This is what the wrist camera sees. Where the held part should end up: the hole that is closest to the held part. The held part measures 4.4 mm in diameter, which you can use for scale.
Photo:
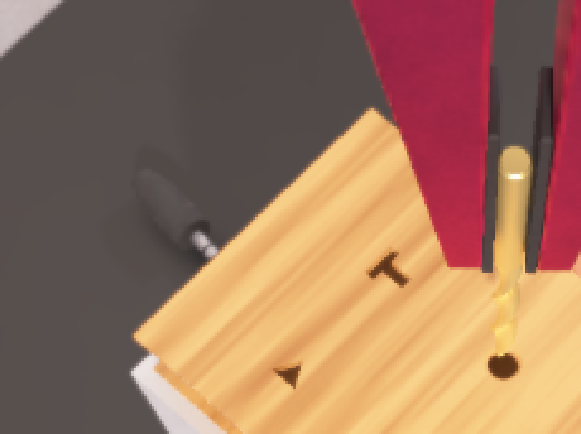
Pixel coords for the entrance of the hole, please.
(503, 363)
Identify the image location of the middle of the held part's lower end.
(502, 344)
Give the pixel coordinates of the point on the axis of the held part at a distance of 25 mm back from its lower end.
(507, 271)
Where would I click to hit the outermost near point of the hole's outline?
(501, 378)
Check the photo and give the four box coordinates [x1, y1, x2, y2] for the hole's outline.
[487, 348, 519, 378]
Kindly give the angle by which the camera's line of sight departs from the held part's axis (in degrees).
24
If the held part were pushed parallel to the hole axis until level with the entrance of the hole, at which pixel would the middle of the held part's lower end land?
(499, 373)
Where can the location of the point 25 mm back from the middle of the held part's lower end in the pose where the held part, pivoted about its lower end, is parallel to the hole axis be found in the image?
(508, 266)
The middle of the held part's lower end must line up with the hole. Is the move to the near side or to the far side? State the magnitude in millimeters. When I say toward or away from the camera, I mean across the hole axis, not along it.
1.9 mm to the far side
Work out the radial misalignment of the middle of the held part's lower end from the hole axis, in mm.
2.0
